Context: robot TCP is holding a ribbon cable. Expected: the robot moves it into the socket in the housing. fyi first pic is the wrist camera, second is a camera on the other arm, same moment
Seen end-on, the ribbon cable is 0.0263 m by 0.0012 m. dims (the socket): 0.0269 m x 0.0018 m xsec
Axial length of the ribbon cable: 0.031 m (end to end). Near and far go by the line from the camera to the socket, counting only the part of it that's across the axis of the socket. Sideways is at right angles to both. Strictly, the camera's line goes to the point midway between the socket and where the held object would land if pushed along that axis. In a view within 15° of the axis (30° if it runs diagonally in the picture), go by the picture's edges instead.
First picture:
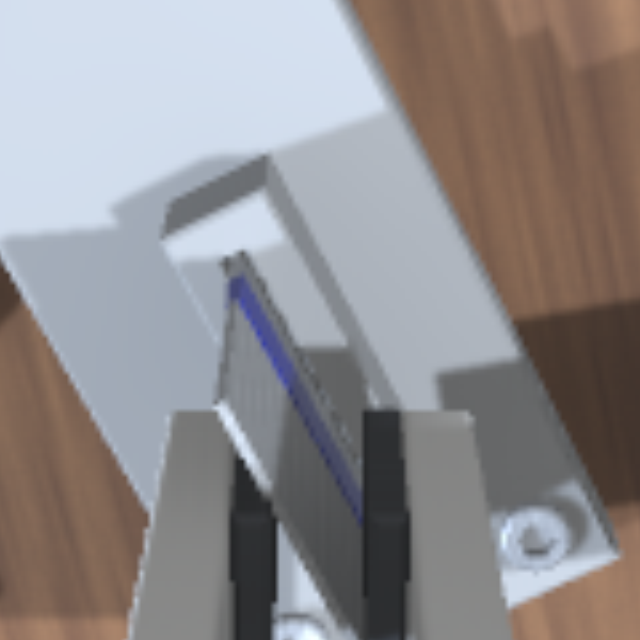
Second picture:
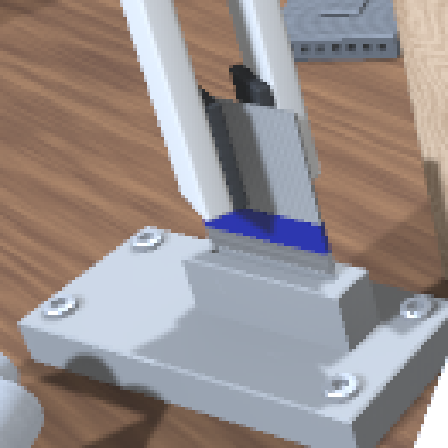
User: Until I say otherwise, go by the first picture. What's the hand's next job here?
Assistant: It's lined up and straight, so slide it straight in.

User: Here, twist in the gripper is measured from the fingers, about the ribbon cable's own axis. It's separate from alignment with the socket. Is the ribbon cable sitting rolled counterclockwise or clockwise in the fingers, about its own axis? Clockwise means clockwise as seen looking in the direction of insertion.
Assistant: counterclockwise
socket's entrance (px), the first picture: [317, 410]
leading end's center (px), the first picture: [319, 412]
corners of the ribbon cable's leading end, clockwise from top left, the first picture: [230, 265], [245, 258], [404, 553], [390, 560]
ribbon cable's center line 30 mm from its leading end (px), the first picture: [319, 577]
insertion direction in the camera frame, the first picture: [0.00, -0.32, 0.95]
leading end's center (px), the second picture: [272, 257]
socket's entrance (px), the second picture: [272, 262]
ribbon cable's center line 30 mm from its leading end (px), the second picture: [230, 105]
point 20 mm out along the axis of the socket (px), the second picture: [245, 164]
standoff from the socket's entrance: 1 mm
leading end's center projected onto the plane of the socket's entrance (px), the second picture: [273, 261]
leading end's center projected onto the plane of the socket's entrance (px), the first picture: [319, 408]
